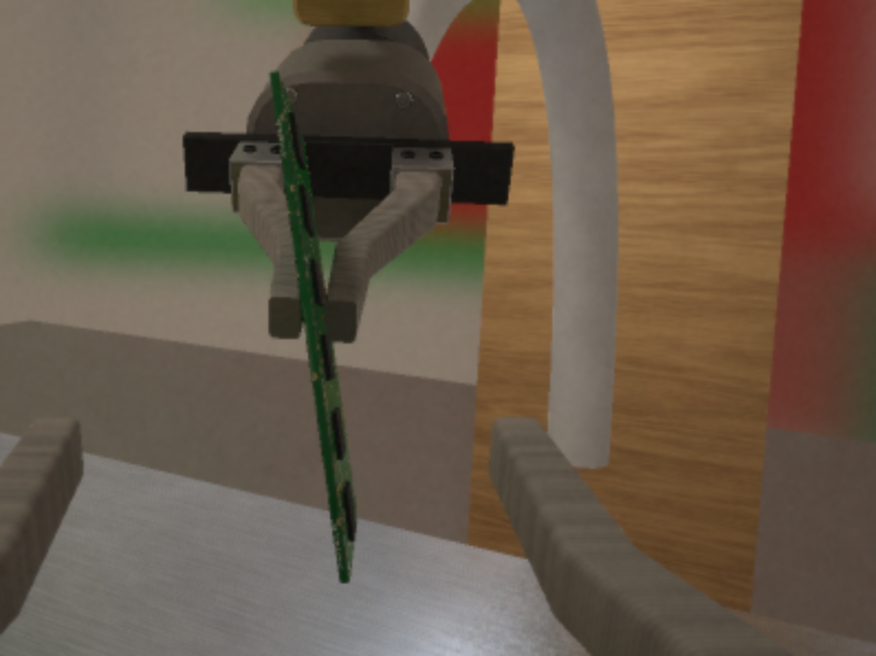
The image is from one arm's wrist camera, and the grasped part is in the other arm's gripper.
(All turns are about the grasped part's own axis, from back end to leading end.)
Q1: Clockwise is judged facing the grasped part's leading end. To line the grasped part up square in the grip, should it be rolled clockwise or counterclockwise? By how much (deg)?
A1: 12 degrees clockwise
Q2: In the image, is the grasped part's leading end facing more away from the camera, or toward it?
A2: Toward
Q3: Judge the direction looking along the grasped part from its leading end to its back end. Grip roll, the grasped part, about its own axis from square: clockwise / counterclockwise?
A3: Counterclockwise
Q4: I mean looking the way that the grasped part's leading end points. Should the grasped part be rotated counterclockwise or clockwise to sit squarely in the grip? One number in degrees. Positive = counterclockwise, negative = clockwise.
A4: 12
